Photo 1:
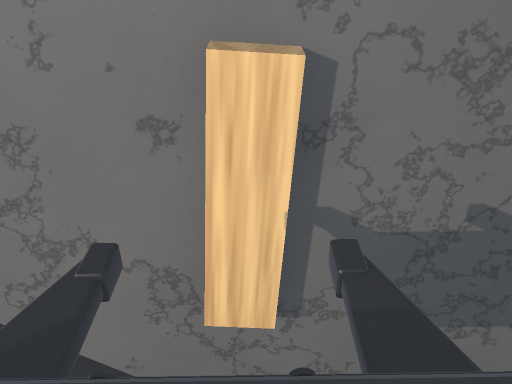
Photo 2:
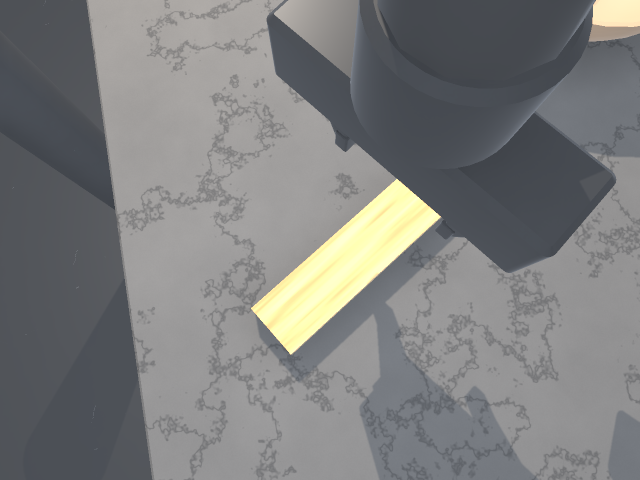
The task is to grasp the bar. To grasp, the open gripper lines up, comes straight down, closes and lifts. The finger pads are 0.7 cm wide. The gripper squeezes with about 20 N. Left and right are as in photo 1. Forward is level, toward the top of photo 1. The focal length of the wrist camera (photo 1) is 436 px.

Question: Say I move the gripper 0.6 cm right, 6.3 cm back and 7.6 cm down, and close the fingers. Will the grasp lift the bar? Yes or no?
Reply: Yes
